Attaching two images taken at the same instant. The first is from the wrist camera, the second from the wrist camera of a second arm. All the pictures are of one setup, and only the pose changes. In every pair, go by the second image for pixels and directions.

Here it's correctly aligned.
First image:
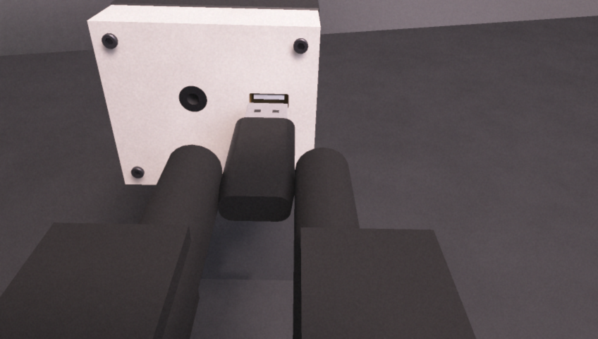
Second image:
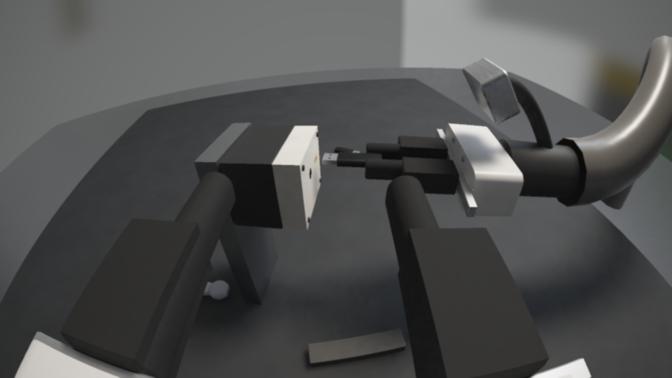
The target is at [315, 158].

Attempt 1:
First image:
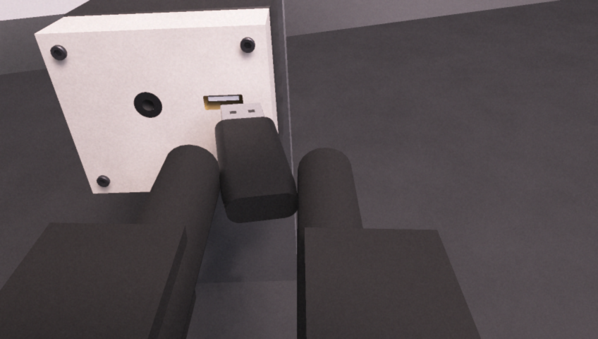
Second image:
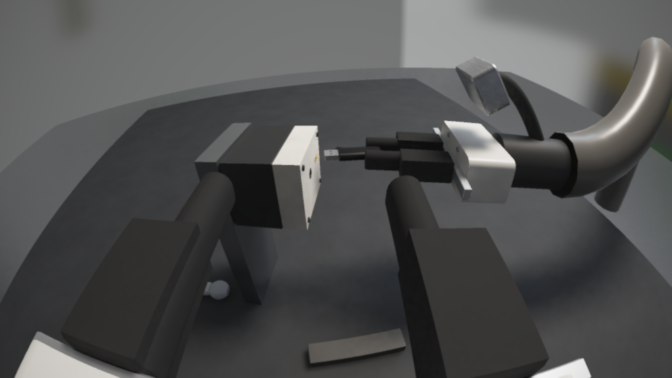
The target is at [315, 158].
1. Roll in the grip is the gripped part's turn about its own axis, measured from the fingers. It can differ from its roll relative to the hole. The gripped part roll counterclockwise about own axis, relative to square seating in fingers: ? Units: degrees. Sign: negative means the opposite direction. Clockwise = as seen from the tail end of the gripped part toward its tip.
0
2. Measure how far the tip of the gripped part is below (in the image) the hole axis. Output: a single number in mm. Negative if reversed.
-2.9
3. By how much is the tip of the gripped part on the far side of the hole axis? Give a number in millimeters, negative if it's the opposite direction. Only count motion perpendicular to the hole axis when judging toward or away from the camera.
5.4
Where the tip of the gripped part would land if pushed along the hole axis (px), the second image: [317, 155]

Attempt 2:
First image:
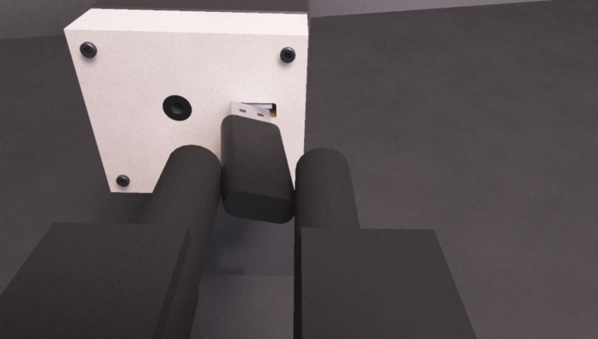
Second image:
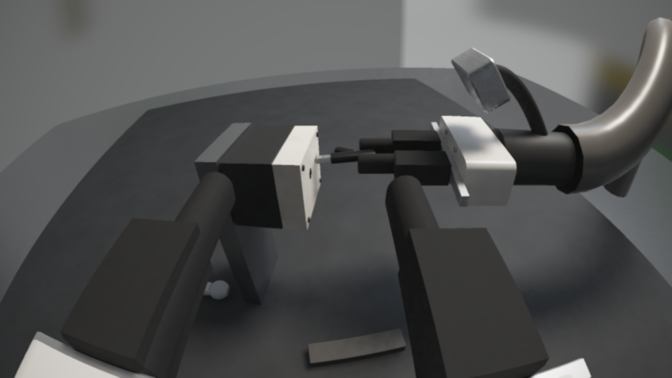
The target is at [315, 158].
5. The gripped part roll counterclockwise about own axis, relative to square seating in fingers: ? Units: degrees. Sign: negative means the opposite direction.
-17
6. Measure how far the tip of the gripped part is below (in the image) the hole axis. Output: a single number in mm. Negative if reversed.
1.0
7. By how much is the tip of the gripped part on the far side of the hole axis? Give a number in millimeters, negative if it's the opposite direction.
-1.9
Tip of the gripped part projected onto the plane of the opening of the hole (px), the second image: [315, 159]

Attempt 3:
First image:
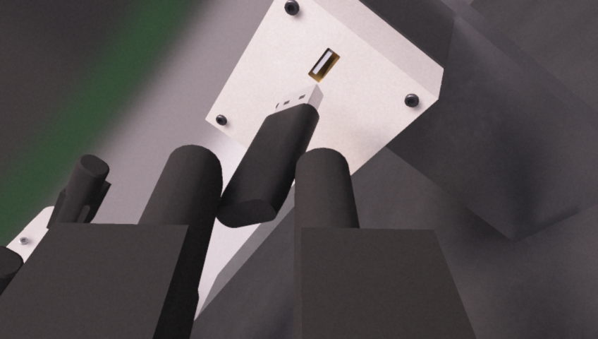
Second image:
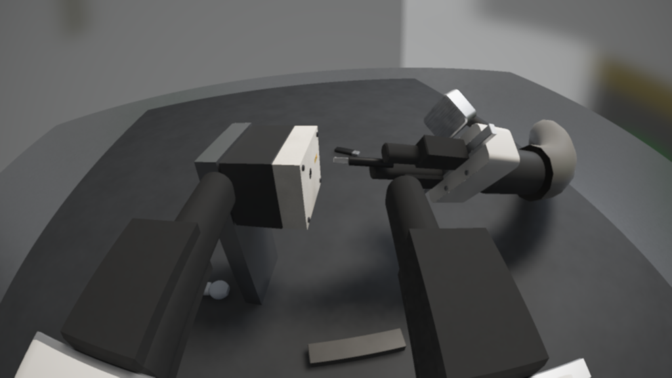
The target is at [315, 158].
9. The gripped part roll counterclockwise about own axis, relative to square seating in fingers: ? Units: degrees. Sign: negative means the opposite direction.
32
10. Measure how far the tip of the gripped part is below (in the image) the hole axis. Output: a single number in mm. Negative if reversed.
0.7
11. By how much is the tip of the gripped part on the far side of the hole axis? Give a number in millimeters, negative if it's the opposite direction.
-2.2
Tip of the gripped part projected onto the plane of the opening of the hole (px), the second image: [315, 159]

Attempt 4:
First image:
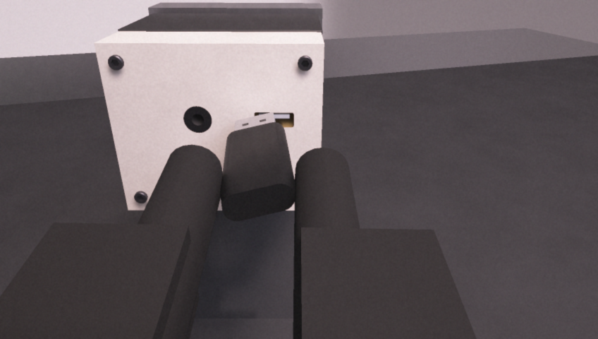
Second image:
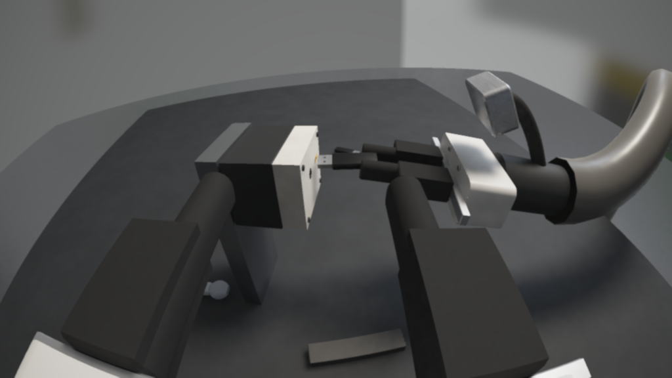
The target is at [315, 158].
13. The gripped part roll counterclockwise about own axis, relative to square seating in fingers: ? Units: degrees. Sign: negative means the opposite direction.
13
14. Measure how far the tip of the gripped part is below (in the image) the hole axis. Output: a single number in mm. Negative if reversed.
2.6
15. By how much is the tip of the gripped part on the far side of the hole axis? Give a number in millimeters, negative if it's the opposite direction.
-4.8
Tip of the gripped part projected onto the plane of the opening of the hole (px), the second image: [314, 161]

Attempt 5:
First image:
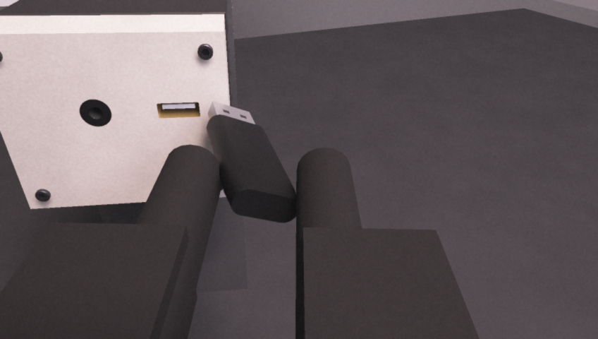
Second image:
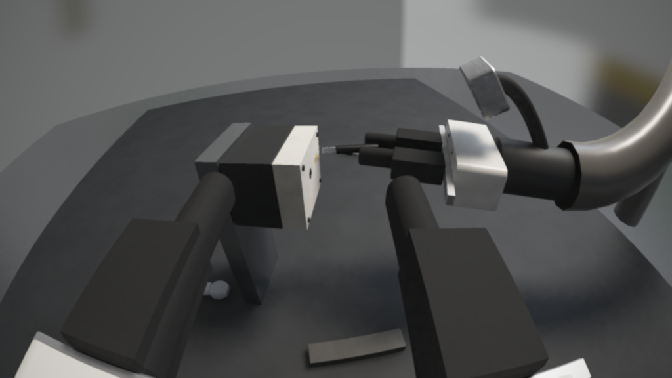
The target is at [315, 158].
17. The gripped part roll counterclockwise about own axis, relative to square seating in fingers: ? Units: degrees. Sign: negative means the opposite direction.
-24
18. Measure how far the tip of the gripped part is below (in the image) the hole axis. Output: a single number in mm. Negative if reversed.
-7.1
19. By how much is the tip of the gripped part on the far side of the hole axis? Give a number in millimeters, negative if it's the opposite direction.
13.2
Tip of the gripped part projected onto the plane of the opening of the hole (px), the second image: [318, 150]
